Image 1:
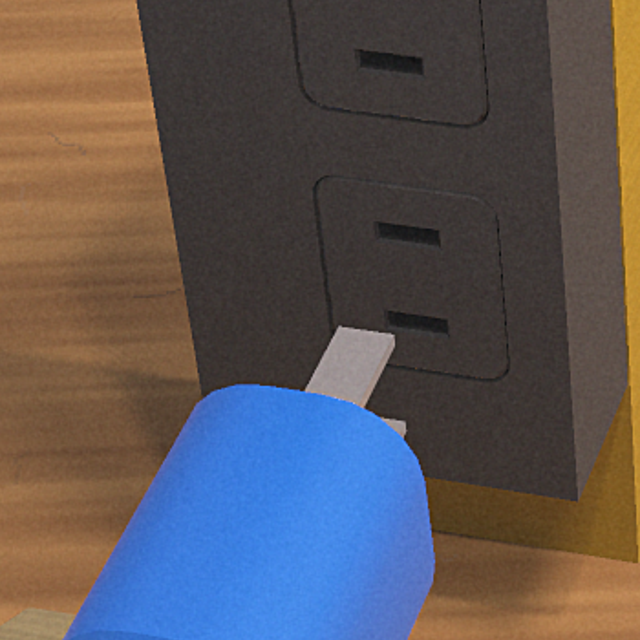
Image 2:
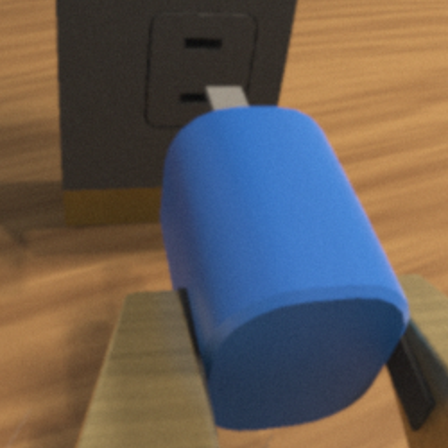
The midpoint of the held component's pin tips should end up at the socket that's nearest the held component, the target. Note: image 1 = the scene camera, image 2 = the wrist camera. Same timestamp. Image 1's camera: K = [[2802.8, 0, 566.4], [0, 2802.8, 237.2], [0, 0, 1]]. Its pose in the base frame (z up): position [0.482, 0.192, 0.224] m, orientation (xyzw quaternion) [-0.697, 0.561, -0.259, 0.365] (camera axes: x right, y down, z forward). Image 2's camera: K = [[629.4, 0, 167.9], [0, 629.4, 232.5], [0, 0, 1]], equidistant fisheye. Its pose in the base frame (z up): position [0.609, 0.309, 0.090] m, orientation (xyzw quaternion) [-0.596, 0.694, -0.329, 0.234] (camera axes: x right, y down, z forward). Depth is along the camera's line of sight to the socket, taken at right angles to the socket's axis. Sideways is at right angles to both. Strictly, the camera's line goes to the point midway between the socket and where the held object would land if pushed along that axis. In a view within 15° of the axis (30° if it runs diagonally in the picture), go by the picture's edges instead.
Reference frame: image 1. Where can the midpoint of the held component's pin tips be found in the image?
(374, 377)
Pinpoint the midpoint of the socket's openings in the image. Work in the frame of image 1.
(412, 280)
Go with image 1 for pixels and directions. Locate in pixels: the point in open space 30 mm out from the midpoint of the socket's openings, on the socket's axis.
(319, 452)
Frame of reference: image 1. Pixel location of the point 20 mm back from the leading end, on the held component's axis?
(310, 503)
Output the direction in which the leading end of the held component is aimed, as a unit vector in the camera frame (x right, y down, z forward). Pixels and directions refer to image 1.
[0.28, -0.62, 0.74]
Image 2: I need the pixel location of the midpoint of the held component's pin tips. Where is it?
(218, 118)
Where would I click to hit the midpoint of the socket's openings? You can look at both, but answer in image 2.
(199, 72)
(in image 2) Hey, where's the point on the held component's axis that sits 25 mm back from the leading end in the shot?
(249, 209)
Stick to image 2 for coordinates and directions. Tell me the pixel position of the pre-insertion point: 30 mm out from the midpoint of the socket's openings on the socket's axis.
(231, 158)
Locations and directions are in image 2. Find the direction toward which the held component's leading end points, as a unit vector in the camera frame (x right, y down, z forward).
[-0.13, -0.70, 0.70]
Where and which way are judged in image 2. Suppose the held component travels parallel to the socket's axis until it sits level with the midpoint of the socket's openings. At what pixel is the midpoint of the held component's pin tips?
(203, 78)
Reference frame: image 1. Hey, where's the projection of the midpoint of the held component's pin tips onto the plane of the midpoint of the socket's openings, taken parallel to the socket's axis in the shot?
(420, 291)
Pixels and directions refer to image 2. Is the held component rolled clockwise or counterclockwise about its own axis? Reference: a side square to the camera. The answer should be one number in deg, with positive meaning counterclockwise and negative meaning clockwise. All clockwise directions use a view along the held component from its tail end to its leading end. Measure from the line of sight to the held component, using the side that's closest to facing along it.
-22
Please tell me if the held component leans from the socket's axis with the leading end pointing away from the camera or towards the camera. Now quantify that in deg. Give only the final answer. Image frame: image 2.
2 deg towards
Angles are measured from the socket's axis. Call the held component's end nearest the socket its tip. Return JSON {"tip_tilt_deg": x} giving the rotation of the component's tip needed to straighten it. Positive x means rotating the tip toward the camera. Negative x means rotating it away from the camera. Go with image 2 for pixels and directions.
{"tip_tilt_deg": -2}
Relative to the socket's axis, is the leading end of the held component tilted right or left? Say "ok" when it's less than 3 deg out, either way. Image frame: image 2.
ok
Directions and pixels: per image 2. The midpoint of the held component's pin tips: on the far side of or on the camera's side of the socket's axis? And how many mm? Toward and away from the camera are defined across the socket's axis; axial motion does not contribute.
1.6 mm to the far side
